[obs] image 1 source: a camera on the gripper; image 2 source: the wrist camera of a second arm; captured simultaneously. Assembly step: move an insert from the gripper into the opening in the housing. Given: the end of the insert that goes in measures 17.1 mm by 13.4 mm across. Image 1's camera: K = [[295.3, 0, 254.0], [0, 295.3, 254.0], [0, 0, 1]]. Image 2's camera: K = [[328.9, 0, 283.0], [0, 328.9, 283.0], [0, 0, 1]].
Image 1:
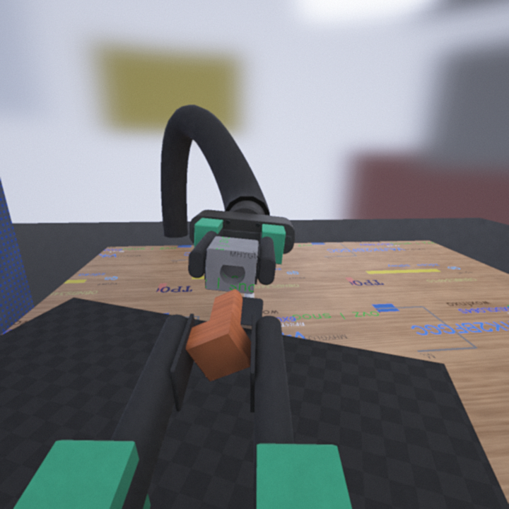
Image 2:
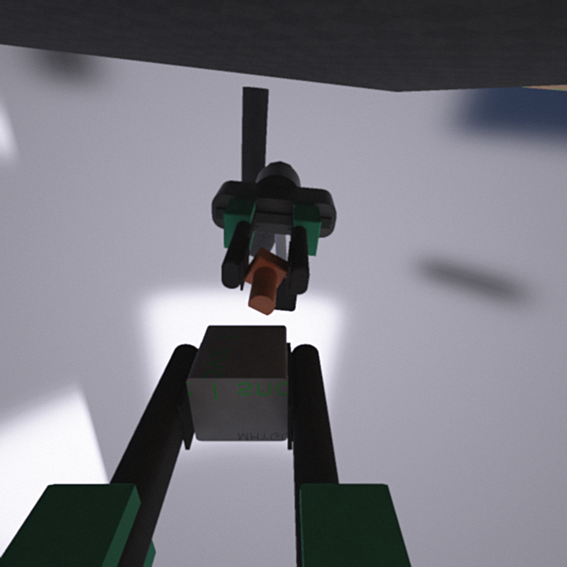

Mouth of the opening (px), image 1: (232, 273)
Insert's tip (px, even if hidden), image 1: (228, 298)
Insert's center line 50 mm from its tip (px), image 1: (218, 357)
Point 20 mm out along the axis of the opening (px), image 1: (229, 283)
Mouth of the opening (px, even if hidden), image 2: (251, 351)
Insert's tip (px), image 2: (261, 306)
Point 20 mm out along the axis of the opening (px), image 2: (254, 328)
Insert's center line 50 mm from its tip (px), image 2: (266, 265)
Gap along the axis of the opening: 44.1 mm
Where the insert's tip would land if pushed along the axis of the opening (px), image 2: (255, 351)
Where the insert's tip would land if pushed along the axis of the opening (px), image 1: (235, 273)
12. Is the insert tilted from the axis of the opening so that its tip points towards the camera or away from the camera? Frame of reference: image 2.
Away
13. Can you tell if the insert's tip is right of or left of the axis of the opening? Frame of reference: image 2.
Right
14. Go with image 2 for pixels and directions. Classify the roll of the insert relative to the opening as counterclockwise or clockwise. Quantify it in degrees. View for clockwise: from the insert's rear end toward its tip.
Counterclockwise, 32 deg
